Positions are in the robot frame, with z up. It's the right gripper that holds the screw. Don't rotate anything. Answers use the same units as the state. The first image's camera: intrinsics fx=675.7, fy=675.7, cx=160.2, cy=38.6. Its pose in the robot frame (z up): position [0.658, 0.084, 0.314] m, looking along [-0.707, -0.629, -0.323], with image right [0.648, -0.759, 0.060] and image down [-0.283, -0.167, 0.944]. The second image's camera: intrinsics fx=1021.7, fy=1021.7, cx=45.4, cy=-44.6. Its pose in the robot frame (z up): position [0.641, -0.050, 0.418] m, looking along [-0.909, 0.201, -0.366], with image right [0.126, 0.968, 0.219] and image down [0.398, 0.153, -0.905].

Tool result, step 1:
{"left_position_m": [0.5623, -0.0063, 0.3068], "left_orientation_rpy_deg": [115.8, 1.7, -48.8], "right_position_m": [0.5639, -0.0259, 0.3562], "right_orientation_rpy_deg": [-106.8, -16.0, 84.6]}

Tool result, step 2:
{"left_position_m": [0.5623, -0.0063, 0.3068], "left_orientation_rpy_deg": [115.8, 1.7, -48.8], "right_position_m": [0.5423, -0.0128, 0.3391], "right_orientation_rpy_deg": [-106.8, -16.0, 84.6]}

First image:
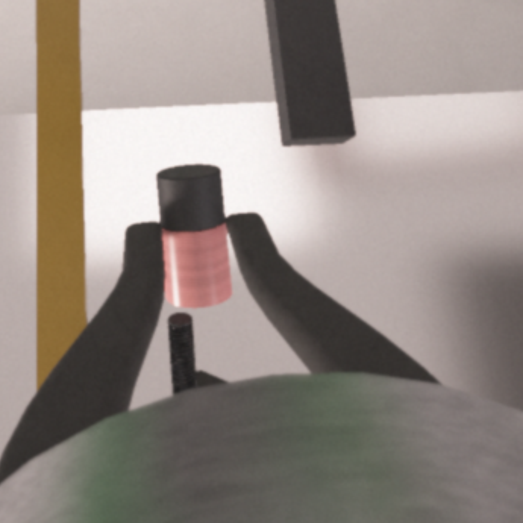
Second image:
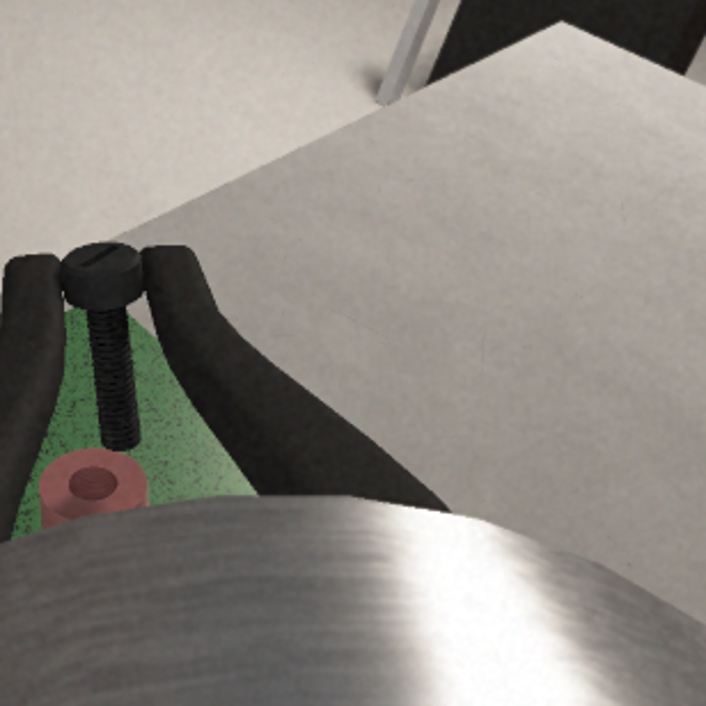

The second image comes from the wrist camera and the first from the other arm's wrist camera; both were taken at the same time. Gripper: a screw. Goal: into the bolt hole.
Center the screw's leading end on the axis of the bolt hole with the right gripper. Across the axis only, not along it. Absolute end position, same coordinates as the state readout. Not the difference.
[0.5441, -0.0167, 0.3385]
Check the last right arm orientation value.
[-106.8, -16.0, 84.6]
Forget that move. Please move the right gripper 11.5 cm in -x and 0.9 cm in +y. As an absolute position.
[0.4273, -0.0038, 0.3391]
